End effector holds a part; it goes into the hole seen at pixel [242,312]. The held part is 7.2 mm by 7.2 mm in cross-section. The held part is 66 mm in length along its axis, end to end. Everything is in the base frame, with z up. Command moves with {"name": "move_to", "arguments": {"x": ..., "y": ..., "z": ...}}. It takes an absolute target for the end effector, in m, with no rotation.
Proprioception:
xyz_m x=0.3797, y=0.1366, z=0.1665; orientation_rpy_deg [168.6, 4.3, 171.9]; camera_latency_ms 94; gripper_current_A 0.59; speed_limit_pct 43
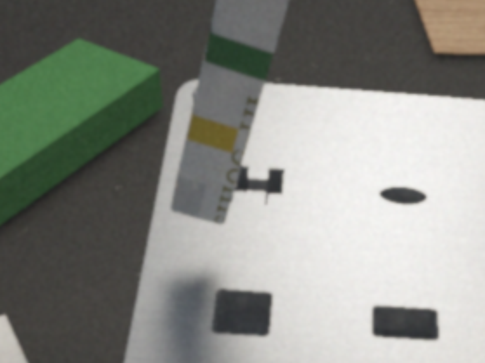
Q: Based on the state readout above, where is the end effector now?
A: x=0.3797, y=0.1366, z=0.1665

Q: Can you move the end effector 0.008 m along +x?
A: {"name": "move_to", "arguments": {"x": 0.3877, "y": 0.1366, "z": 0.1665}}
